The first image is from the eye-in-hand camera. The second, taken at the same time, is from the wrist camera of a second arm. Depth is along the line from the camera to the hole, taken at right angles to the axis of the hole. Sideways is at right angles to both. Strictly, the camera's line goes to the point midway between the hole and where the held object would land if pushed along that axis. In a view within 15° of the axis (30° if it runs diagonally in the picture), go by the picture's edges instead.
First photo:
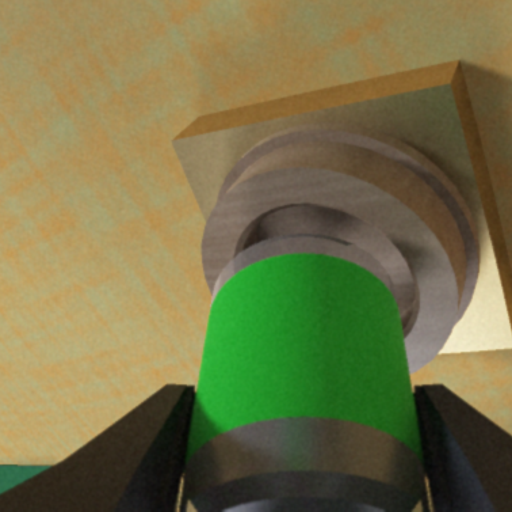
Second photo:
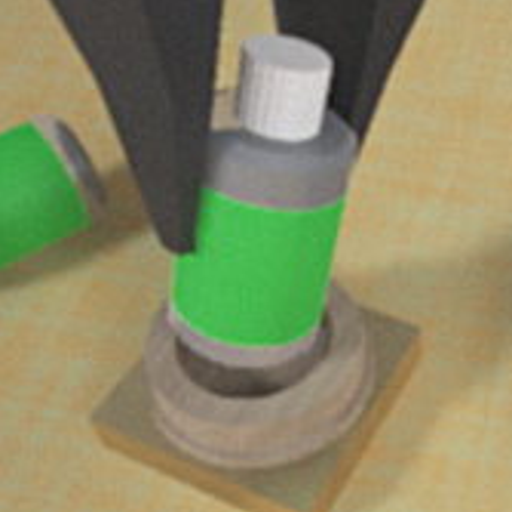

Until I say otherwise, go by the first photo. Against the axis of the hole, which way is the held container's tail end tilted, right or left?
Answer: Right
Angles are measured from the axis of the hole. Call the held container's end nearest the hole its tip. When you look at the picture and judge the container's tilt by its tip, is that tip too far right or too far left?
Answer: The tip is too far left.
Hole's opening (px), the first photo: [323, 288]
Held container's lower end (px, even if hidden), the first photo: [304, 301]
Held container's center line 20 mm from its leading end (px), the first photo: [304, 392]
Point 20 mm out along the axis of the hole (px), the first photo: [280, 368]
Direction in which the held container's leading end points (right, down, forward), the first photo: [0.00, -0.46, 0.89]
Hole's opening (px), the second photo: [254, 335]
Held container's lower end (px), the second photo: [243, 326]
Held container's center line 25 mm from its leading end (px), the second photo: [260, 222]
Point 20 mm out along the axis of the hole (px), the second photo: [239, 269]
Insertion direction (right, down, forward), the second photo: [-0.02, 0.63, 0.78]
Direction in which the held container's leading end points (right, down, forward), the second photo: [-0.26, 0.77, 0.58]
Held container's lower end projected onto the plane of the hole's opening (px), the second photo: [247, 339]
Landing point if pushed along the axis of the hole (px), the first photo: [313, 285]
